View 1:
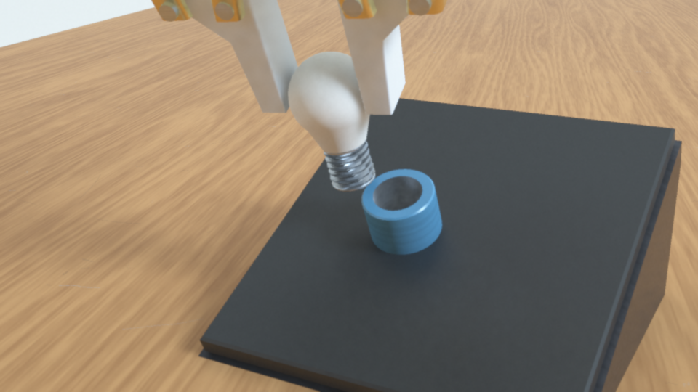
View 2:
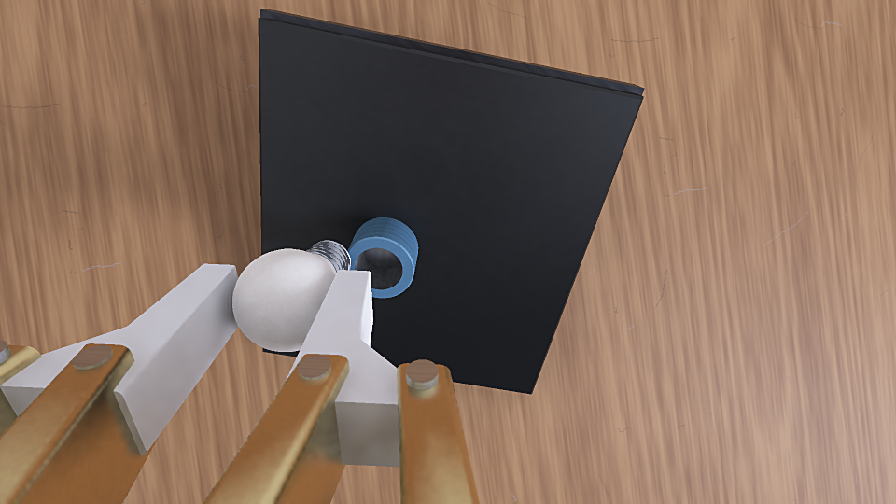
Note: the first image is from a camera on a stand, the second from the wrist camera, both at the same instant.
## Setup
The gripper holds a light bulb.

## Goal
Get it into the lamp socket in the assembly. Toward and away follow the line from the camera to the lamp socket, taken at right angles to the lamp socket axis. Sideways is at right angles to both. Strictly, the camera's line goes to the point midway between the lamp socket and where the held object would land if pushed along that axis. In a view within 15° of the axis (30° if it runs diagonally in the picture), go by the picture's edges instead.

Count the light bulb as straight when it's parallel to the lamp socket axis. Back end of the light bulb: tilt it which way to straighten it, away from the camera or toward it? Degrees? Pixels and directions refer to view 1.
Toward the camera, 11°

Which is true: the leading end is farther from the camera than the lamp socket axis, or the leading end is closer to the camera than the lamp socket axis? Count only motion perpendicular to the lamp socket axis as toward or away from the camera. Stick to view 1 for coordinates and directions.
Farther

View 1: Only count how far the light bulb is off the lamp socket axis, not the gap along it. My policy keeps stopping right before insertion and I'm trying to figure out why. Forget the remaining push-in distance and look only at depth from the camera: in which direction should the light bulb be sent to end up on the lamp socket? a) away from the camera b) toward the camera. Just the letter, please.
b

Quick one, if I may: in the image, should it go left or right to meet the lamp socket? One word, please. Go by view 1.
right

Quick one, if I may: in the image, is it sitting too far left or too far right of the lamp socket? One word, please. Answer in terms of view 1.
left
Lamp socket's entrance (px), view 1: x=397, y=193
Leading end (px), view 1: x=354, y=180
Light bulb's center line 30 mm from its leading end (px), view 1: x=326, y=78
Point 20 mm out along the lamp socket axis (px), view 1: x=382, y=133
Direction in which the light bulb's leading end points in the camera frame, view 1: [0.23, 0.83, 0.50]
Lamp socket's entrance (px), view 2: x=378, y=269
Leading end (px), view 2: x=330, y=260
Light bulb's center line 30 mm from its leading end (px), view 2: x=279, y=309
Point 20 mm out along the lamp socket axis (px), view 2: x=364, y=312
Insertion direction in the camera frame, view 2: [0.03, -0.47, 0.88]
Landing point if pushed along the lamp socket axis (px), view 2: x=331, y=258
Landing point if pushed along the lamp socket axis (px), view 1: x=355, y=183

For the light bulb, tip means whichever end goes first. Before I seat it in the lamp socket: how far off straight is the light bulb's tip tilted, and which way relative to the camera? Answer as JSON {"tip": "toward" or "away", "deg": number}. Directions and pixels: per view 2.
{"tip": "away", "deg": 7}

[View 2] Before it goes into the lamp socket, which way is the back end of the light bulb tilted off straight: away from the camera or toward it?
The back end is tilted 7° toward the camera.
